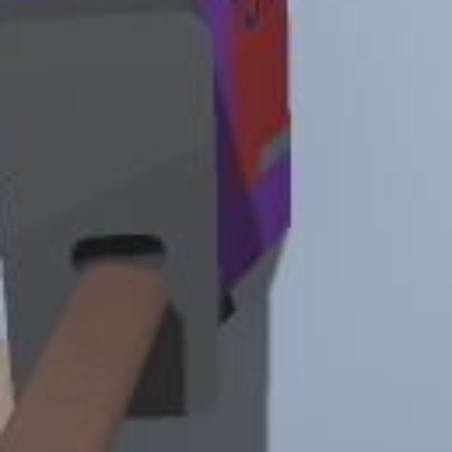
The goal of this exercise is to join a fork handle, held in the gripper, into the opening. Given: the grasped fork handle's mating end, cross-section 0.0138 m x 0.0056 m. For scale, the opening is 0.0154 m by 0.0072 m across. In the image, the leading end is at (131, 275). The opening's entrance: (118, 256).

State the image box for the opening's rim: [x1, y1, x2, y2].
[71, 234, 165, 277]

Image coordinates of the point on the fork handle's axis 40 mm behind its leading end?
(72, 405)

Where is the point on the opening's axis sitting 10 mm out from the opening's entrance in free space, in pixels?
(120, 282)

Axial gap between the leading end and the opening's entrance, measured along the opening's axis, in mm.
7.1 mm

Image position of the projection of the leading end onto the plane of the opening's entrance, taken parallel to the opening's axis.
(129, 257)

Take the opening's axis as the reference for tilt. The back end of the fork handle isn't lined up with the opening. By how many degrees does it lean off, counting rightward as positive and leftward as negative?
-13°

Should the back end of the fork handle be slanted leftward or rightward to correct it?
It should be slanted rightward.

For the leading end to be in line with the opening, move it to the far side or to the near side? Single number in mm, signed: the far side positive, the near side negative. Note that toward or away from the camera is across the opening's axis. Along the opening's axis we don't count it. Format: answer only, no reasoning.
-0.4

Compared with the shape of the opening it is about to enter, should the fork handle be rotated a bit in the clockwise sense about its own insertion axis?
No

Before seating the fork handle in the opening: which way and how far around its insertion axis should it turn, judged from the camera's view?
counterclockwise 6°

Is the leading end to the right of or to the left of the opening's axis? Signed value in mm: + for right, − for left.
1.7

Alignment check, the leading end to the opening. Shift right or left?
Left

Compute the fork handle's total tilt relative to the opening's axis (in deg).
13°
